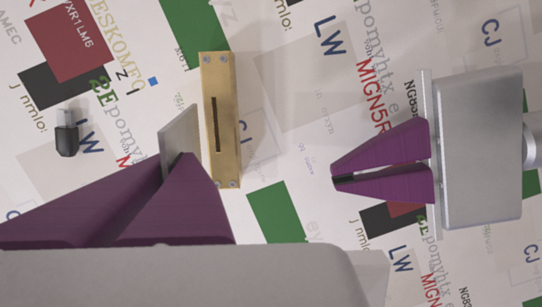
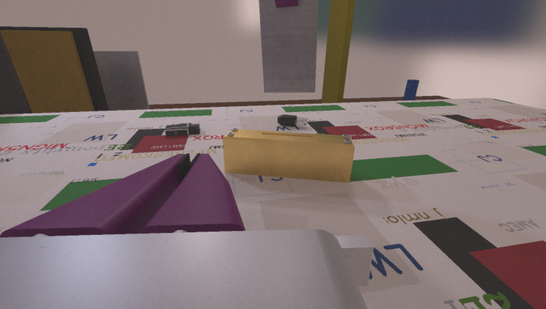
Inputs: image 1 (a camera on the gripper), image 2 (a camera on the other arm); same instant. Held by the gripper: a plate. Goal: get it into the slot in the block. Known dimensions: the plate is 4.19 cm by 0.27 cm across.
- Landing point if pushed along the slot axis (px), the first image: [207, 126]
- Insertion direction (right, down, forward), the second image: [-0.01, 0.91, 0.41]
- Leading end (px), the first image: [197, 135]
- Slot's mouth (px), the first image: [215, 125]
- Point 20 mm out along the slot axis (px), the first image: [211, 130]
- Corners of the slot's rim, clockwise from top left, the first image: [211, 97], [215, 97], [220, 152], [216, 152]
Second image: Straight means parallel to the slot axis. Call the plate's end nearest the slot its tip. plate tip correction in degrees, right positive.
-2.8
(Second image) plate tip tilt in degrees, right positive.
2.8
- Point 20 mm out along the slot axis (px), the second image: [288, 111]
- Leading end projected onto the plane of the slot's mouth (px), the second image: [287, 132]
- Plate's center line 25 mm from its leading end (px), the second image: [288, 60]
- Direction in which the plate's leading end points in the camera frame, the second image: [0.04, 0.89, 0.45]
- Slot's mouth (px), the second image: [287, 134]
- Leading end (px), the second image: [289, 92]
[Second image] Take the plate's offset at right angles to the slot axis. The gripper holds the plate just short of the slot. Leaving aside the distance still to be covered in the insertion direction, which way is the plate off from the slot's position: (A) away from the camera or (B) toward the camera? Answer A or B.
A
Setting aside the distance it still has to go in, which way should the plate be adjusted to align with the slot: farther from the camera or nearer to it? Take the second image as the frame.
Nearer
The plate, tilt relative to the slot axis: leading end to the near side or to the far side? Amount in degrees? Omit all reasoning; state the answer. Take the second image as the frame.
Far side, 2.5°
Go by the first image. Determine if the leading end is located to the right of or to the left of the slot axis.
Left
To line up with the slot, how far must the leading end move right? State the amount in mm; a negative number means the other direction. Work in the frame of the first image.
6.8
